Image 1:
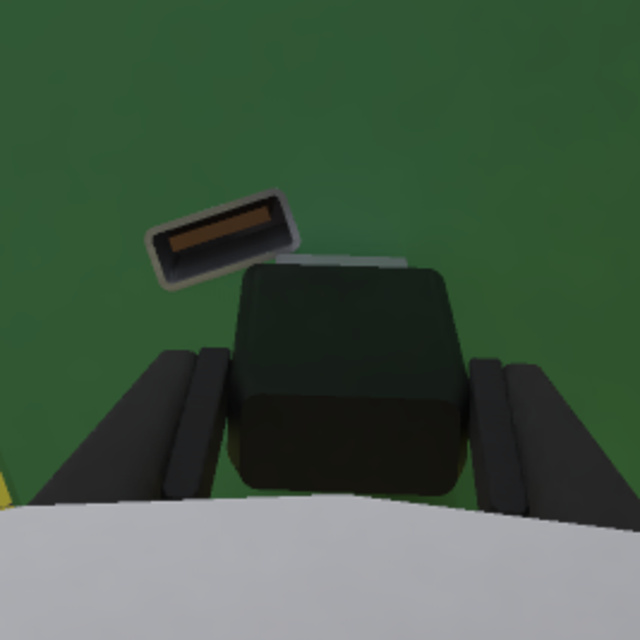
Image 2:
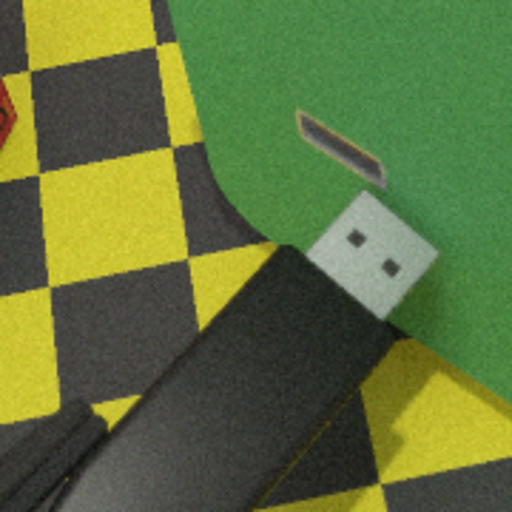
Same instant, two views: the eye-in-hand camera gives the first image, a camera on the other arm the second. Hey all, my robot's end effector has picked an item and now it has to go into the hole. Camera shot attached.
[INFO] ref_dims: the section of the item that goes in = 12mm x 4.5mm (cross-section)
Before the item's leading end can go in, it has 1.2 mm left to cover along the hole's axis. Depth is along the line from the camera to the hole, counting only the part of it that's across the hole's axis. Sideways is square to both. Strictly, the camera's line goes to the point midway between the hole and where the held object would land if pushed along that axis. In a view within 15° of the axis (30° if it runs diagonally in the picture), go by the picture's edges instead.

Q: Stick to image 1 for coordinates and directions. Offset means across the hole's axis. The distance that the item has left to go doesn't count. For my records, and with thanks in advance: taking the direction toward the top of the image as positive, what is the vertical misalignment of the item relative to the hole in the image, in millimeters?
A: -3.1 mm
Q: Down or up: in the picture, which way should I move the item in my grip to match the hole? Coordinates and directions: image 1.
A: up
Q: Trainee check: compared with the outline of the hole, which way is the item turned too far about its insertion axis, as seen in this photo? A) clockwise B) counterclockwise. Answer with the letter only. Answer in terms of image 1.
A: A
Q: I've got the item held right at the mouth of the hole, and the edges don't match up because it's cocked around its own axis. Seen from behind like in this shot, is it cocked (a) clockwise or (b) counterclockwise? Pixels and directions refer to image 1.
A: a
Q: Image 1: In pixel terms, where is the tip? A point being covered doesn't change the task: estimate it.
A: (340, 278)
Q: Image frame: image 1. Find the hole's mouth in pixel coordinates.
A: (222, 240)
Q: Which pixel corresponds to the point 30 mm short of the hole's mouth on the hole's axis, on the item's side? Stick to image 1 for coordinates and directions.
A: (199, 319)
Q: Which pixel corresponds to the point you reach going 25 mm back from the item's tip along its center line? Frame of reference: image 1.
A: (344, 346)
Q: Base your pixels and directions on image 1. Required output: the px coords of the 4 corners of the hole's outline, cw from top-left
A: (149, 235), (277, 193), (294, 244), (167, 285)
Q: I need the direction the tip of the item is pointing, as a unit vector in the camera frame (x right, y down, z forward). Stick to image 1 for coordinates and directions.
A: [0.07, -0.28, 0.96]
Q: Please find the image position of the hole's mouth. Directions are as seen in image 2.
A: (341, 149)
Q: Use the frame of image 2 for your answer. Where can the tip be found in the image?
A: (399, 226)
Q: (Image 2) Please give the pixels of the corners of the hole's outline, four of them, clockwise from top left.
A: (299, 112), (379, 162), (383, 186), (304, 136)
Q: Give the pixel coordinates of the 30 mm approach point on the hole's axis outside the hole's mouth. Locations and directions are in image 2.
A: (169, 325)
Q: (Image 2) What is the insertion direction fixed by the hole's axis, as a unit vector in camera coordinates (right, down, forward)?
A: [0.64, -0.64, 0.43]
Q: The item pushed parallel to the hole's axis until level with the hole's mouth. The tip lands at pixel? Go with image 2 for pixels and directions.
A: (405, 219)
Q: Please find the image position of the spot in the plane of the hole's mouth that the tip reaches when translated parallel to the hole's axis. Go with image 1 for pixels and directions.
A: (340, 275)
